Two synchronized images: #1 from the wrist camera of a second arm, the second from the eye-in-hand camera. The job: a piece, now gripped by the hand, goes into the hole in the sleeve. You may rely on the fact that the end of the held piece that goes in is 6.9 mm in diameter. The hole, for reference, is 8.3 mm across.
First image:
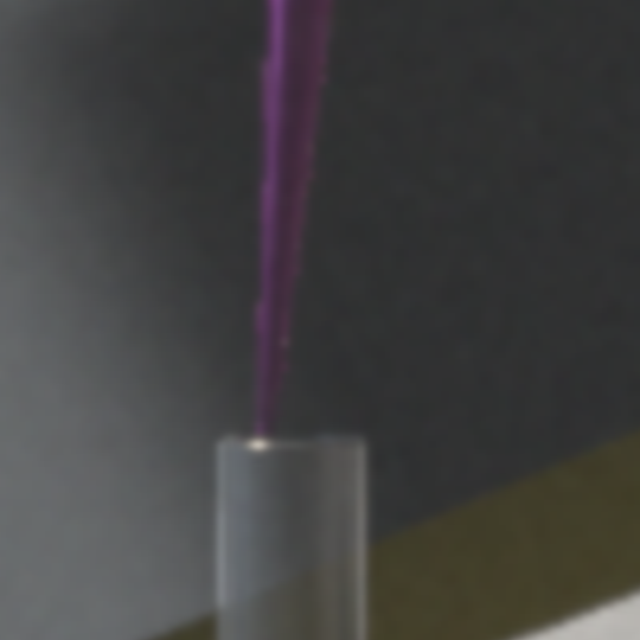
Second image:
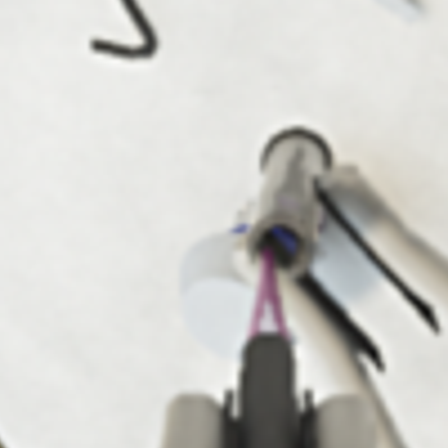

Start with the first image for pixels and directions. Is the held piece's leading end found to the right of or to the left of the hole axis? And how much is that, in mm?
2 mm left
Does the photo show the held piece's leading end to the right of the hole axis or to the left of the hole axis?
left
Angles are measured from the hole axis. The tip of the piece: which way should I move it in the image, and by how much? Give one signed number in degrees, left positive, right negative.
-4.7°
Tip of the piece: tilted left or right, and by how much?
Left by 4.7°
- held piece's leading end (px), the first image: (265, 436)
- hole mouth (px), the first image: (291, 439)
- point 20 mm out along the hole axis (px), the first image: (291, 185)
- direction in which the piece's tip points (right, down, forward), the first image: [-0.07, 0.98, 0.17]
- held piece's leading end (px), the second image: (267, 251)
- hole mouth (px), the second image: (280, 248)
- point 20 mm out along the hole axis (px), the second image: (272, 288)
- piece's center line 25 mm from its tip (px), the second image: (267, 295)
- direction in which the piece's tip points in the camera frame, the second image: [0.03, -0.34, 0.94]
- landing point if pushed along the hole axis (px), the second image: (267, 251)
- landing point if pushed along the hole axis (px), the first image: (265, 439)
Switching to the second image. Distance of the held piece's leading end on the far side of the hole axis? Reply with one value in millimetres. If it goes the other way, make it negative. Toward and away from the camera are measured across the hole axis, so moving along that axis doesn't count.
1
